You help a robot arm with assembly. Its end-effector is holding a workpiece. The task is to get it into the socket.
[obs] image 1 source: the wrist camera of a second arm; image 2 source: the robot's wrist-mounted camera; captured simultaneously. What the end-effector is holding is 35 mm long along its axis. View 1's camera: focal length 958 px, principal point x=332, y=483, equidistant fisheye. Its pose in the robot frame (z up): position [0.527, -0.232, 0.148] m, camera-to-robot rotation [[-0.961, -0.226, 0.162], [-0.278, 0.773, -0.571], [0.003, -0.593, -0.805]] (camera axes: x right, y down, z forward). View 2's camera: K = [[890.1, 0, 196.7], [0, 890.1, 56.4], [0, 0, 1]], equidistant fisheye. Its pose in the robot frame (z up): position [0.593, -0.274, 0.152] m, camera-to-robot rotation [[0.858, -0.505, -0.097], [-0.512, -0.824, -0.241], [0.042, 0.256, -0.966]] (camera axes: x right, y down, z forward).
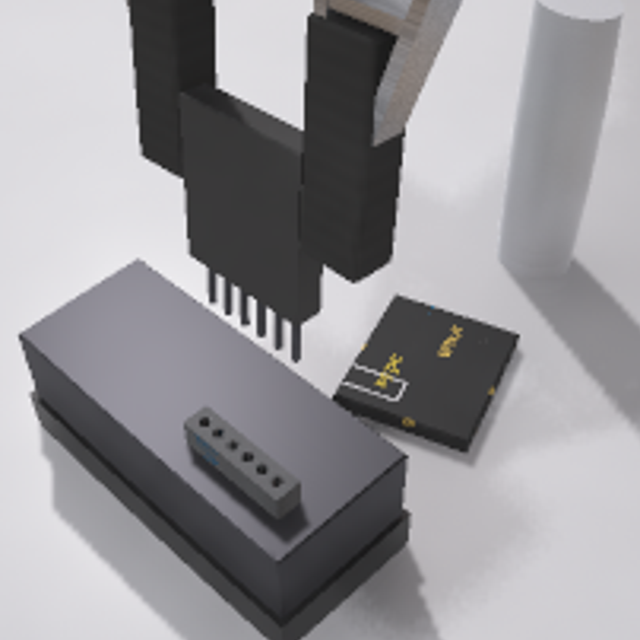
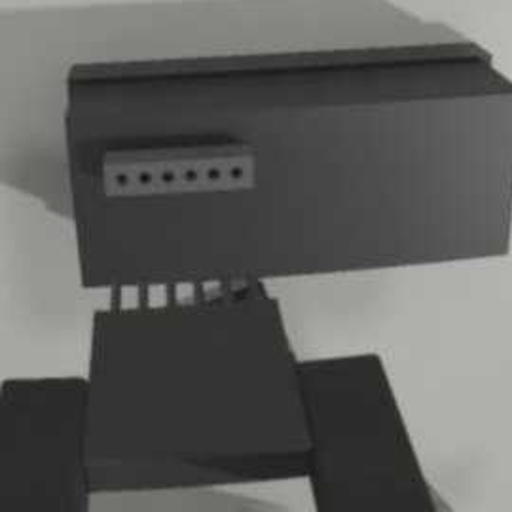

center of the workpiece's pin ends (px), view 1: x=253, y=329
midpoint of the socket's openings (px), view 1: x=240, y=451
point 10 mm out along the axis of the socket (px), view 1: x=235, y=410
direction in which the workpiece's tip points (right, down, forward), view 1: [-0.04, 0.63, 0.77]
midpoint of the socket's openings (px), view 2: x=178, y=176
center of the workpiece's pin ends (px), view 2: x=184, y=281
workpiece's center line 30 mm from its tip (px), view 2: x=195, y=440
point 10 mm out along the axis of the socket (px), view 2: x=180, y=203
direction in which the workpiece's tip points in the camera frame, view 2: [-0.05, -0.32, 0.95]
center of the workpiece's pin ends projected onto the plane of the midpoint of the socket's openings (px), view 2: x=179, y=204
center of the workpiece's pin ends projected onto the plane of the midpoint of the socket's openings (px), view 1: x=261, y=435
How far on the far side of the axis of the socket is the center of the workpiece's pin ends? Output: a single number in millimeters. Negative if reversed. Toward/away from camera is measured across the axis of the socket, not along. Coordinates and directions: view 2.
4.7
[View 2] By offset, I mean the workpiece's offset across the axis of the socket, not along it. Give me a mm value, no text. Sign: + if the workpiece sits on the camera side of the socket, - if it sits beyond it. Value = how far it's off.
-4.7
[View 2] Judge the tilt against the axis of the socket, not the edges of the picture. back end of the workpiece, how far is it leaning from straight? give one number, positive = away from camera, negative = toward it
+4°
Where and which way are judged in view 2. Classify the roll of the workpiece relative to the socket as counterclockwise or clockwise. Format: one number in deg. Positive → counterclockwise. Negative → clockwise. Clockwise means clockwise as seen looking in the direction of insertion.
1
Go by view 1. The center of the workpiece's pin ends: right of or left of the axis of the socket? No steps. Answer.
right
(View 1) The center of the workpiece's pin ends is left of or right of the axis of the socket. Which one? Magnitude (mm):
right, 3.8 mm
